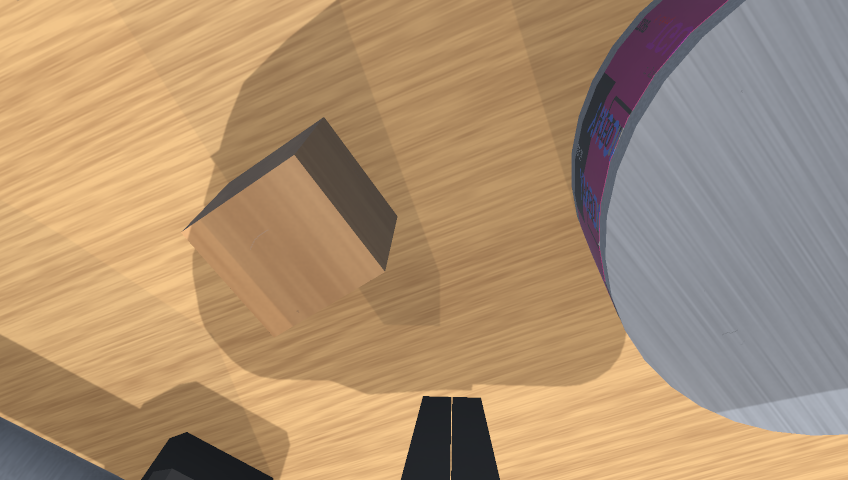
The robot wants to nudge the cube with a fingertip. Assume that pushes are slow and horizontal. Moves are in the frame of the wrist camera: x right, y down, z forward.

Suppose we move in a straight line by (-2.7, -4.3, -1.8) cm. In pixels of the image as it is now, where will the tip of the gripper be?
(321, 225)

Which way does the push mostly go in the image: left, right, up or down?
up

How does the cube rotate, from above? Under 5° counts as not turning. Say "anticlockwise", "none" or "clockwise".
anticlockwise
